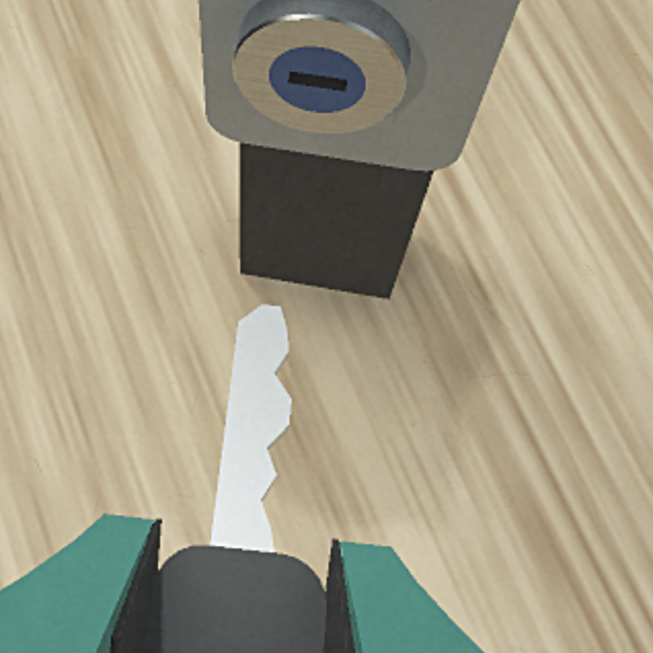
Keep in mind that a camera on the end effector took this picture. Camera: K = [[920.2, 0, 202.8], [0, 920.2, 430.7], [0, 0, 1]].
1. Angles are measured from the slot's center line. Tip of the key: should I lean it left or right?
Right.
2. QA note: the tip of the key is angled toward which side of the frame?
Left
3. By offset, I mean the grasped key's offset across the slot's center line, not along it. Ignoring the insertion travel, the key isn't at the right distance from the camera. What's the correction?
Bring it closer to the camera.
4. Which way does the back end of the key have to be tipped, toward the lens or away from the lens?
Away from the lens
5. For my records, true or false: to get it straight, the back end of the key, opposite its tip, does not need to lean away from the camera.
False
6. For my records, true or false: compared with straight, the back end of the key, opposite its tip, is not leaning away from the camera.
True
